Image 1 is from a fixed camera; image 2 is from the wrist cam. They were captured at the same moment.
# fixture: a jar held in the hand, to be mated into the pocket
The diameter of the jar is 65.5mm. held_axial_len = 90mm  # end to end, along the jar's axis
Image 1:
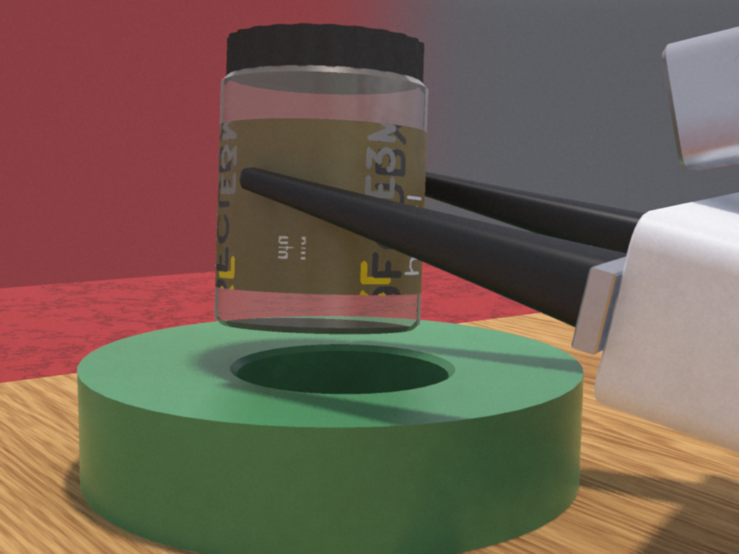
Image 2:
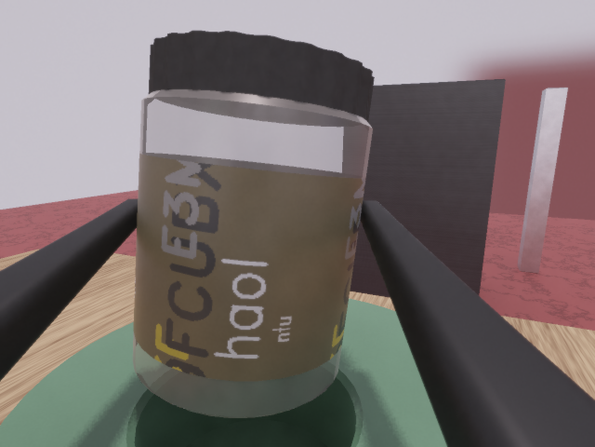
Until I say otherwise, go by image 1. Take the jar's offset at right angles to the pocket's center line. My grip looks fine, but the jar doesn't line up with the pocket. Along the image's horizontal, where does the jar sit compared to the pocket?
To the left of it.
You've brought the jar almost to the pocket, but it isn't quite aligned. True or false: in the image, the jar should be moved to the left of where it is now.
False
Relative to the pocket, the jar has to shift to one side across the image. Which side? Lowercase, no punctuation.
right
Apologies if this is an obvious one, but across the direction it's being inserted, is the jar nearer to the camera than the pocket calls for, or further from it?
further
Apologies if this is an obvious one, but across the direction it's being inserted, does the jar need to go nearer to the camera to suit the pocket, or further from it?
nearer
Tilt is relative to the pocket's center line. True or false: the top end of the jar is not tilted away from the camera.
False
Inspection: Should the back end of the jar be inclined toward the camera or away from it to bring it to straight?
The back end should be inclined 6° toward the camera.
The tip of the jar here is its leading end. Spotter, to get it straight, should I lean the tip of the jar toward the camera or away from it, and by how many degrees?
Away from the camera, 6°
